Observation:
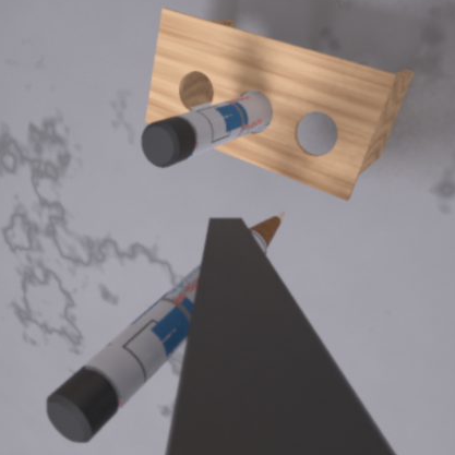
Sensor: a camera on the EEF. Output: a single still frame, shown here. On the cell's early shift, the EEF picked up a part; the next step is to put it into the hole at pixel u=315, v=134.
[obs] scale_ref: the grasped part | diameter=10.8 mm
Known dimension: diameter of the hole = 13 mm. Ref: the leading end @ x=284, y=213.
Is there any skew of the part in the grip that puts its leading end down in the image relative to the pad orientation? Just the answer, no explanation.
No
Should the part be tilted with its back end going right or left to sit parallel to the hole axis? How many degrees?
1° right
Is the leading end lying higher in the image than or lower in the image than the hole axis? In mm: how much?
23.0 mm lower
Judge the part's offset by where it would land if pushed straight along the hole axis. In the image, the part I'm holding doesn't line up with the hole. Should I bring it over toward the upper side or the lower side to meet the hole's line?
upper
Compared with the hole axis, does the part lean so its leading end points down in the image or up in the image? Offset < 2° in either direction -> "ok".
Up
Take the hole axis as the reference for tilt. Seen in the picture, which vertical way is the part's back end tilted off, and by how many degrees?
Down, 6°
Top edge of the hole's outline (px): x=318, y=111
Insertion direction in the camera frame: [0.53, -0.36, 0.77]
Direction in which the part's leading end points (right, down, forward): [0.54, -0.45, 0.71]
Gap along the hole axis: 7.5 mm
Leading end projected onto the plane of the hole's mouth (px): x=293, y=206
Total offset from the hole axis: 23.5 mm
